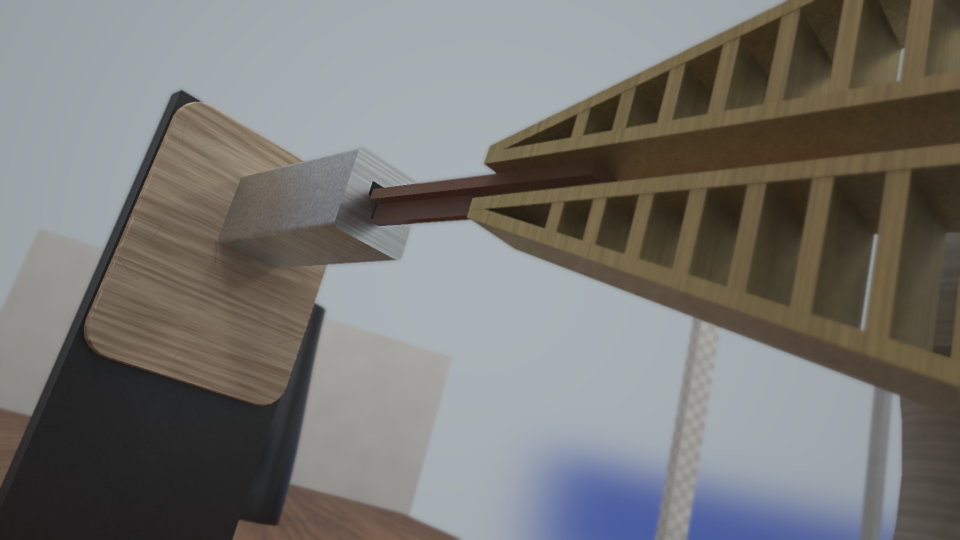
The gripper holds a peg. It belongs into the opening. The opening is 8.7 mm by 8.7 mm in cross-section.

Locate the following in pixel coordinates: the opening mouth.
(380, 204)
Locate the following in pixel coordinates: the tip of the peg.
(380, 210)
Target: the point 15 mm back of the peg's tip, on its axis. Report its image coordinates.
(420, 206)
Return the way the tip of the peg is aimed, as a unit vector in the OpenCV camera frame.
[-0.71, 0.00, 0.71]
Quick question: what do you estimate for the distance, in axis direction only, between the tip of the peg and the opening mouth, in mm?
0.3
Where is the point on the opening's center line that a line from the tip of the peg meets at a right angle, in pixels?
(381, 204)
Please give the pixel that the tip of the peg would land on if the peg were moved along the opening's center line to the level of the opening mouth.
(379, 210)
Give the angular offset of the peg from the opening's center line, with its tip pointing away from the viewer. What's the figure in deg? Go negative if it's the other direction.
1
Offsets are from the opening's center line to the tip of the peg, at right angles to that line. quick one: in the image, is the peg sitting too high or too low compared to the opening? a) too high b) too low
b
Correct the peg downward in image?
No
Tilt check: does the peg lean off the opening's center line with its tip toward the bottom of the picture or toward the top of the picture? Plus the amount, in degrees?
2° up
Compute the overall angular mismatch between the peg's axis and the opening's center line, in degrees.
2
